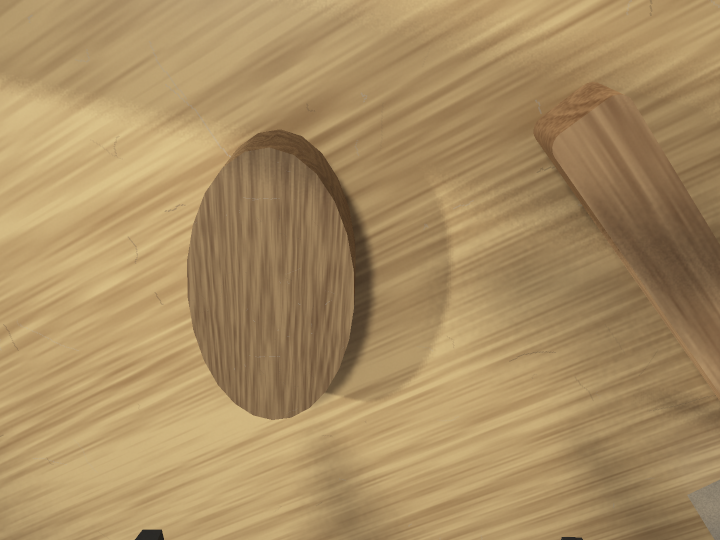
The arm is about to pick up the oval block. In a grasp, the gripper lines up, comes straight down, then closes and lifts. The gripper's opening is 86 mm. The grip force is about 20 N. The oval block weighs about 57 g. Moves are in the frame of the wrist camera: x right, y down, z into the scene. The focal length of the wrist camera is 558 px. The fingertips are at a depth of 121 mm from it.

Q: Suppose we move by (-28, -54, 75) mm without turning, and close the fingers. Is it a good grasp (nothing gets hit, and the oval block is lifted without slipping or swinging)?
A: Yes
